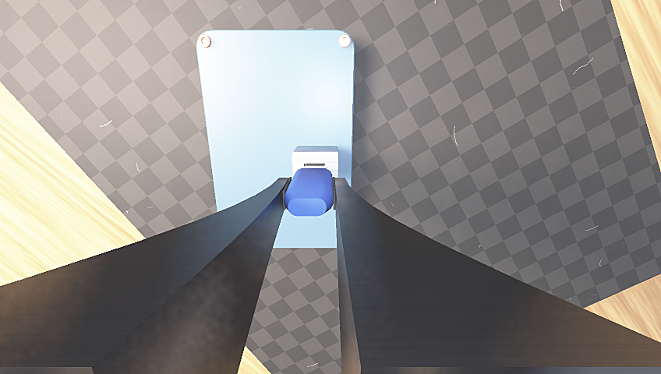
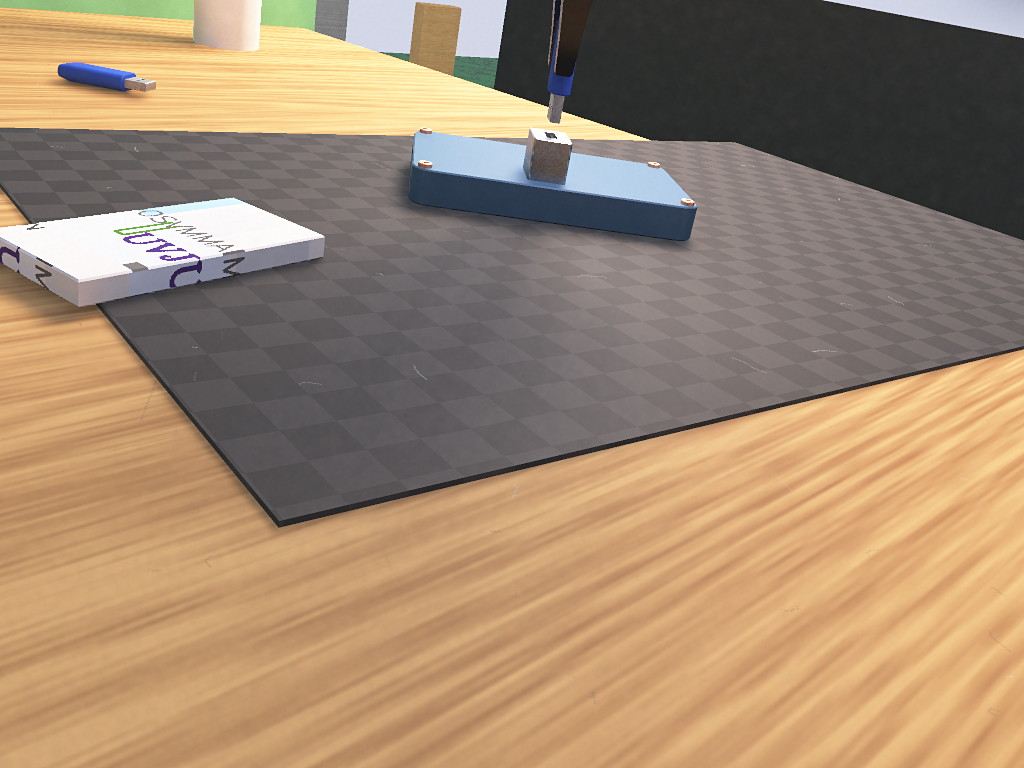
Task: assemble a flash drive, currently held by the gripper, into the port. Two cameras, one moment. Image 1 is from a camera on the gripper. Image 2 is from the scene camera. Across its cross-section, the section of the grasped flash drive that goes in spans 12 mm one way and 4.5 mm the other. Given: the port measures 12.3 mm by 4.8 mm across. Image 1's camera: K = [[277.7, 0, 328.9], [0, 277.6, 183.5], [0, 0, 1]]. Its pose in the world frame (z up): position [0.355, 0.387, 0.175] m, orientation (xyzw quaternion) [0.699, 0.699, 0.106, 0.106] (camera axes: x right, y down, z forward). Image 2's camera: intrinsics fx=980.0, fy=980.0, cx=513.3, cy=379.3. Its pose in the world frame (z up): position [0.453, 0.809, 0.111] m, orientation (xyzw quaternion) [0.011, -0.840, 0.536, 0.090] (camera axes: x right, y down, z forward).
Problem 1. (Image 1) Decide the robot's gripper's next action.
It's lined up and straight, so push it straight in.
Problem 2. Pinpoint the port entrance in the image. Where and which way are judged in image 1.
(315, 167)
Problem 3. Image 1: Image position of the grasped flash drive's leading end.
(314, 170)
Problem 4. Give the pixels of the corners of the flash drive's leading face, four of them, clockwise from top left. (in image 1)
(302, 166), (326, 166), (326, 175), (302, 175)
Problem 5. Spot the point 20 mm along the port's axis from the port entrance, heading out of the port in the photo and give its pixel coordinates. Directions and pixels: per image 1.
(313, 178)
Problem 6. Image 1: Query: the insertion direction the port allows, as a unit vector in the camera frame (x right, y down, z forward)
[0.00, -0.30, 0.96]
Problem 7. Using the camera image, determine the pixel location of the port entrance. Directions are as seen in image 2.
(550, 135)
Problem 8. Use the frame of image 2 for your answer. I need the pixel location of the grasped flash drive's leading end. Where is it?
(553, 120)
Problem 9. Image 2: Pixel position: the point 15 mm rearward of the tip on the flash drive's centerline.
(559, 85)
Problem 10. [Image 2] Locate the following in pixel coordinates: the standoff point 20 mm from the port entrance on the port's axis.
(559, 88)
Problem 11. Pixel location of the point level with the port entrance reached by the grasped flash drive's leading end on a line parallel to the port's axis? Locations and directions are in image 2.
(550, 135)
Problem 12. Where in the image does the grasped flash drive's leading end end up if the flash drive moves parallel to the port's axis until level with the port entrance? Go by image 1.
(315, 167)
